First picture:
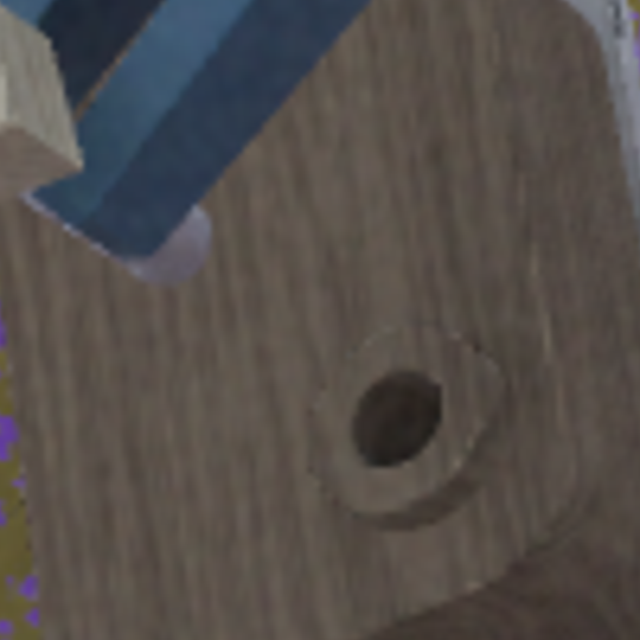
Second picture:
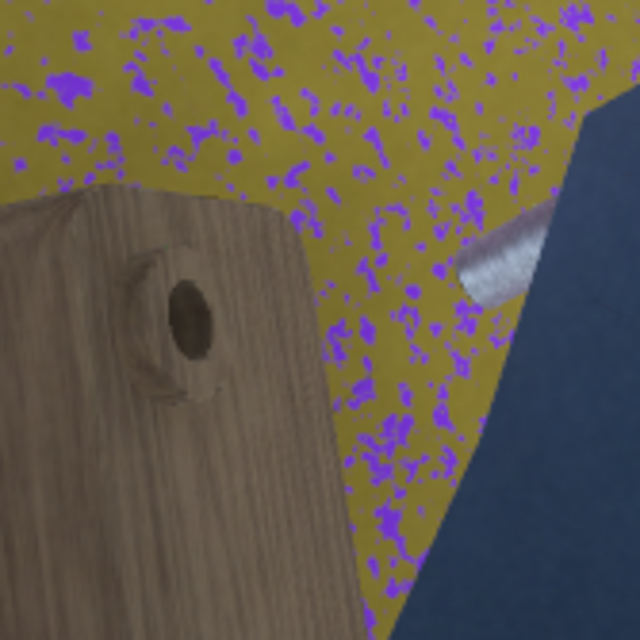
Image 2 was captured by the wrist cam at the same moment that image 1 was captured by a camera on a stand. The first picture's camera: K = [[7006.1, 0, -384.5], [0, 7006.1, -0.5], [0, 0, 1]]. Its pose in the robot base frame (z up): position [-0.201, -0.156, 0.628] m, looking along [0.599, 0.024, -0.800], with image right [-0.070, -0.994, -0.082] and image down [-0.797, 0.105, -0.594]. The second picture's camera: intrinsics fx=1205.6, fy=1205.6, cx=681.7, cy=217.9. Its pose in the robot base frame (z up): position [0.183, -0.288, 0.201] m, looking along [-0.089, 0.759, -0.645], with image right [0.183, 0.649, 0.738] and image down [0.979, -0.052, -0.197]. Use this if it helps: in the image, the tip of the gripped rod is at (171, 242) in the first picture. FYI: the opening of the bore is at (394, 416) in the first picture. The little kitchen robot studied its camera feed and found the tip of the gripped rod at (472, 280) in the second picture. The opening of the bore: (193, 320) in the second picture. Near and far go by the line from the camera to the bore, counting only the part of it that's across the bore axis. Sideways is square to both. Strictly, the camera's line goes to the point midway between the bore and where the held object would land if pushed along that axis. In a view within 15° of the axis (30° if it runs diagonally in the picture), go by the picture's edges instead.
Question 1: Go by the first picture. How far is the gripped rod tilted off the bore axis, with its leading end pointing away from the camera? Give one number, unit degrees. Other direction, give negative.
18
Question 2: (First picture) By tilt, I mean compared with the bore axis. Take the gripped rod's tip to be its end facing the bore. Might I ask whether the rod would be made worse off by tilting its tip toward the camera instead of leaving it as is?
No
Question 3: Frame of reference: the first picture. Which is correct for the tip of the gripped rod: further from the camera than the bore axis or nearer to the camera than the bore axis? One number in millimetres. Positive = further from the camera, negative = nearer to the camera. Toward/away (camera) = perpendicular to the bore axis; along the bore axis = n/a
2.2
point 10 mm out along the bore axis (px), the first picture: (340, 374)
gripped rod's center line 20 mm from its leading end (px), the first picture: (92, 189)
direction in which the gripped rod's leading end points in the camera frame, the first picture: [0.43, 0.27, 0.86]
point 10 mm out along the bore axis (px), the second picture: (264, 306)
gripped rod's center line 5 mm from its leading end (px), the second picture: (504, 263)
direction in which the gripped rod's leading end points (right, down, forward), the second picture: [-0.85, 0.45, 0.26]
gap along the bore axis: 37.6 mm
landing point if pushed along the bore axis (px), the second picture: (200, 334)
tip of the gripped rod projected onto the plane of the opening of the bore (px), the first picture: (381, 405)
